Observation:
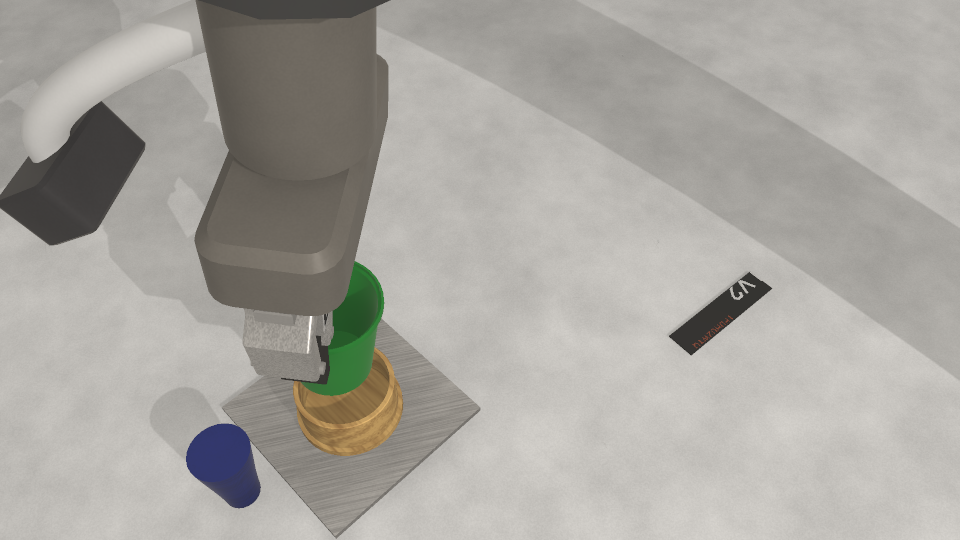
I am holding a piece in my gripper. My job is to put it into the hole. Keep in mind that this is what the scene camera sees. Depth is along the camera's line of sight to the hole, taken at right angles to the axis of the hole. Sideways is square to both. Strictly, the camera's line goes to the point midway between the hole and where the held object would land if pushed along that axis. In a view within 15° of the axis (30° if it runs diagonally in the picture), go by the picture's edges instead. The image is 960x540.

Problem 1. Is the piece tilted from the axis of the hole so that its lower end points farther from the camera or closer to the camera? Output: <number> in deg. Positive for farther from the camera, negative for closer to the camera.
+2
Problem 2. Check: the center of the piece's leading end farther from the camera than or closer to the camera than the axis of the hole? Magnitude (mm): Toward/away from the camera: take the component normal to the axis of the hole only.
Farther, 4.1 mm
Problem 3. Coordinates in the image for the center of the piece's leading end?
(333, 362)
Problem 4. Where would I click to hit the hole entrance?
(343, 382)
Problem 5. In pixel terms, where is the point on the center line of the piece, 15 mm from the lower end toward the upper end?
(330, 344)
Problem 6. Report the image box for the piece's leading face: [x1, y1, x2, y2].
[295, 330, 372, 395]
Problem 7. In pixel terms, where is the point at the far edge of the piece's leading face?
(325, 331)
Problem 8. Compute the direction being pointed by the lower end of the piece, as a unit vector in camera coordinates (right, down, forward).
[-0.07, 0.62, 0.79]
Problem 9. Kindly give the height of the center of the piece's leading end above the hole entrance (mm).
13.0 mm
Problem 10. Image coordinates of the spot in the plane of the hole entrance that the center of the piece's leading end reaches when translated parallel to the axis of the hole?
(338, 376)
